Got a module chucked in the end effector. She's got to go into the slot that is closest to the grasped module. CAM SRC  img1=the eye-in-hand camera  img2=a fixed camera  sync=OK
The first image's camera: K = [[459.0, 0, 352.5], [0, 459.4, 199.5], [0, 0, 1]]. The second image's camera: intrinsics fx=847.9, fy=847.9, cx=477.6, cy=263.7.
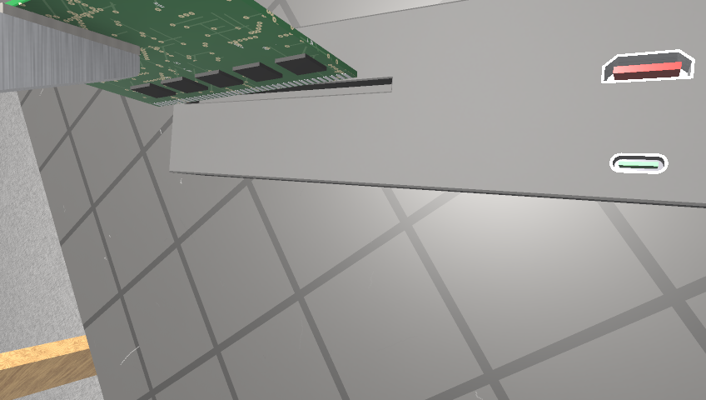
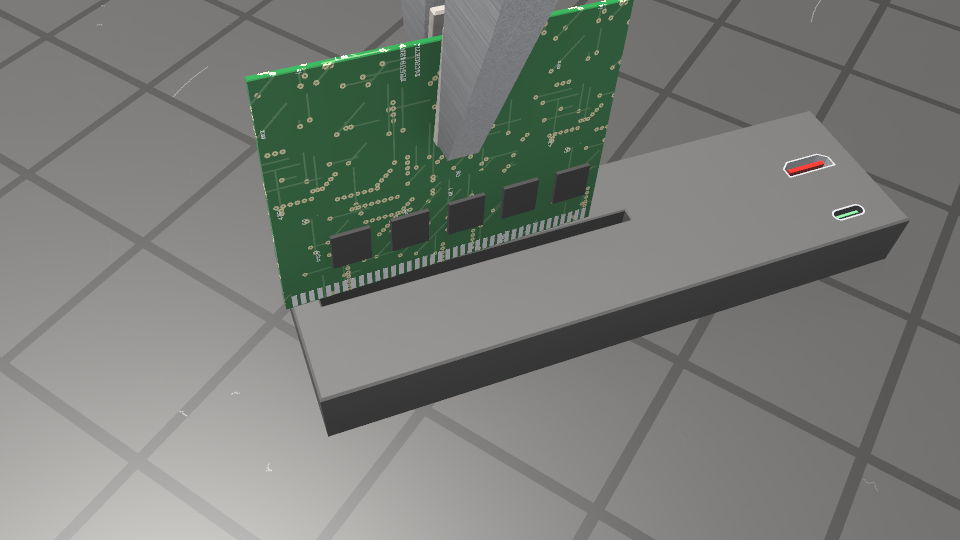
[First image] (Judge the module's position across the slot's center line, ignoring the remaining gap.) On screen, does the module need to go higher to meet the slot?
Yes
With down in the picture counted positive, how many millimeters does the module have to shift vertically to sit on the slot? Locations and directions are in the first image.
-2 mm
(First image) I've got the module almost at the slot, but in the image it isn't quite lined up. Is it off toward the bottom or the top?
bottom
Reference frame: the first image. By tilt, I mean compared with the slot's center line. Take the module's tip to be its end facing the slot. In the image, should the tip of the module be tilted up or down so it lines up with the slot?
up
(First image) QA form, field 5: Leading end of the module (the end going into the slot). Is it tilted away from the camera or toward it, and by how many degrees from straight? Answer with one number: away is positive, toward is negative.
1.7°
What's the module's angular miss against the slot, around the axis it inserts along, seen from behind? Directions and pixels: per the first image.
4.3 degrees counterclockwise
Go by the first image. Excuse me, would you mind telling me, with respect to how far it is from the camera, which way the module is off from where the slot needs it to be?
Too far from the camera
